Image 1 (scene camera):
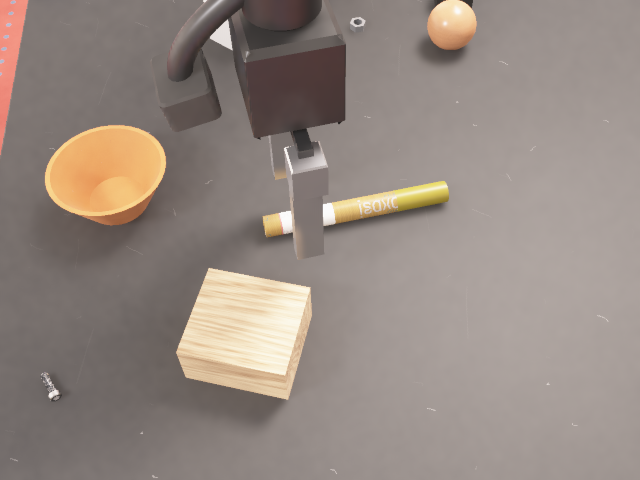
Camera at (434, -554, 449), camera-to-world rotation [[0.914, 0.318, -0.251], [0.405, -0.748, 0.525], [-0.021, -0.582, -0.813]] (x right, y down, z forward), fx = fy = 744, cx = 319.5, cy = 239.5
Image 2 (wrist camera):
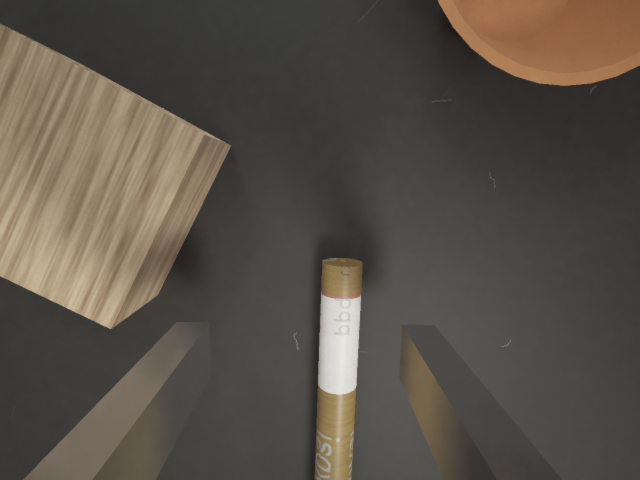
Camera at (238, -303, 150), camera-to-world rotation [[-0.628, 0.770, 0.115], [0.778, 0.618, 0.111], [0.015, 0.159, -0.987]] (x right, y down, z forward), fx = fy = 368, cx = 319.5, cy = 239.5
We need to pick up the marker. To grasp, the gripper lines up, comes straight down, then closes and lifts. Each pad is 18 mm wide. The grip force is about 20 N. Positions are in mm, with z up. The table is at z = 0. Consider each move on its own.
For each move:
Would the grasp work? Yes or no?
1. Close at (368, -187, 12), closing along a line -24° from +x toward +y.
No
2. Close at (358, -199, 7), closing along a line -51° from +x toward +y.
Yes
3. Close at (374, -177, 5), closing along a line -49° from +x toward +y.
No
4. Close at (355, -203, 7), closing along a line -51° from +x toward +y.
Yes
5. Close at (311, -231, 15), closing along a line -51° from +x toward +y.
No
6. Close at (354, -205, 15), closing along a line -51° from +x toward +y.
No
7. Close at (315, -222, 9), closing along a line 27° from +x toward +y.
No
